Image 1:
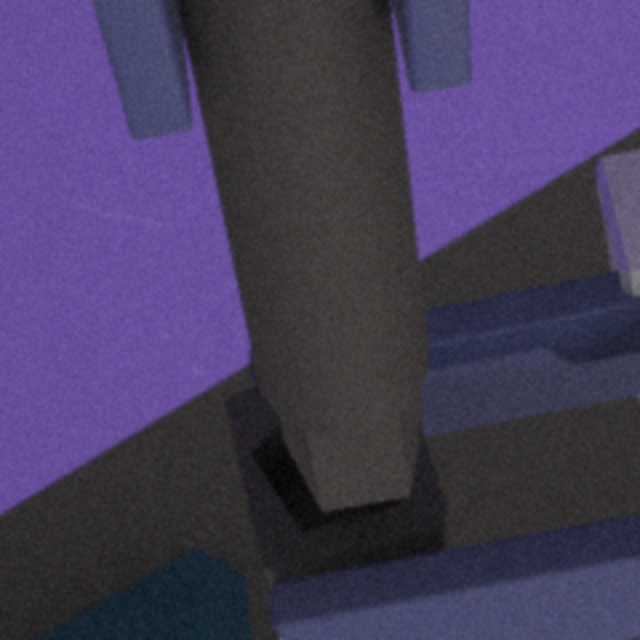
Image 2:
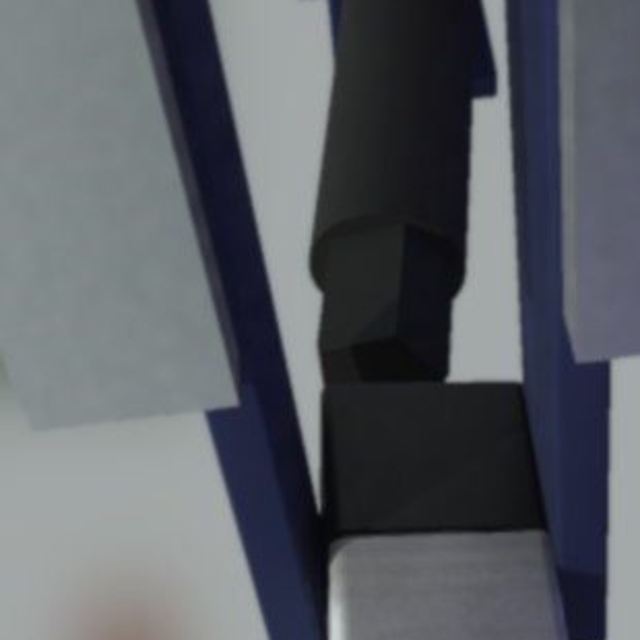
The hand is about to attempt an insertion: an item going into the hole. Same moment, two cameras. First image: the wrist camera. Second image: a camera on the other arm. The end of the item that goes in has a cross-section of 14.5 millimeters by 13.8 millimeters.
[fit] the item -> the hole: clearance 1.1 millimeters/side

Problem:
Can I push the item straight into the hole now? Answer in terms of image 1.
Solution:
No. Swing the item's tail end 7.6° to the near side, pivoting on its tip. Roll it 6.3° counterclockwise, as seen from its tail end. Move the item 2.5 mm left and 3.6 mm to the far side. Then slide it straight in.
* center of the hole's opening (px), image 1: (333, 456)
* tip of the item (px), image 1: (357, 453)
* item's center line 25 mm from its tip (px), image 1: (333, 300)
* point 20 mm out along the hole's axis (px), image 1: (319, 364)
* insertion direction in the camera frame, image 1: [0.06, 0.67, 0.74]
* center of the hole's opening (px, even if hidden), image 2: (418, 443)
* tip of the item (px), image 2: (378, 379)
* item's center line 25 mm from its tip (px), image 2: (392, 217)
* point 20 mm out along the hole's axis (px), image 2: (403, 305)
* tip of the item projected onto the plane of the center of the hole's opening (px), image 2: (382, 432)
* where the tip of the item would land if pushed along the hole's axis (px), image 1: (361, 484)
